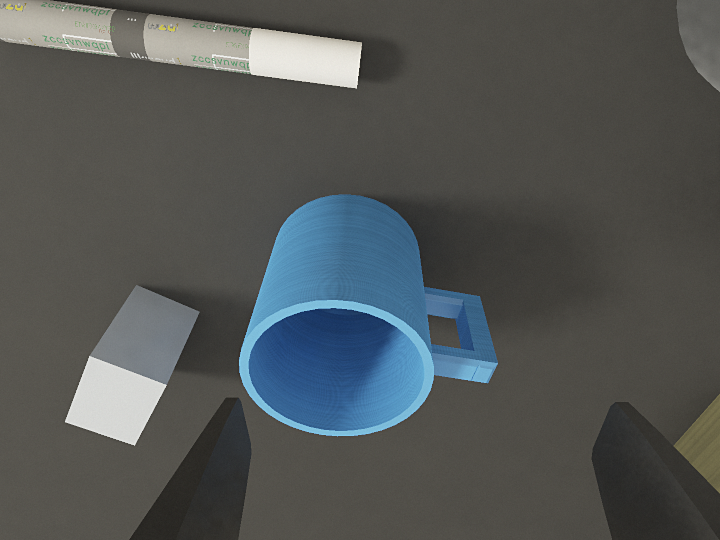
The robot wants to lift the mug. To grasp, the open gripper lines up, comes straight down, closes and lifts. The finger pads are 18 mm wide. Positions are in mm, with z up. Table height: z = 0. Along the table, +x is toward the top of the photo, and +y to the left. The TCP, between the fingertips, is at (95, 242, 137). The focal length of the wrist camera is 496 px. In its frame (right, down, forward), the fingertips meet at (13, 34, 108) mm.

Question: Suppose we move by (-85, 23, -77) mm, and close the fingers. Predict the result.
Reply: It slips out as the fingers close.

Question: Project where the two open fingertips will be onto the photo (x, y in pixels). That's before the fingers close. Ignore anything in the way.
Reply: (256, 400) and (429, 402)

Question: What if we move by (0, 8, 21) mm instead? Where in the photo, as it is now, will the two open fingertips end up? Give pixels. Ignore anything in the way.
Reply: (176, 517) and (598, 526)

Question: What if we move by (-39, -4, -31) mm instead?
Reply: (297, 419) and (544, 423)
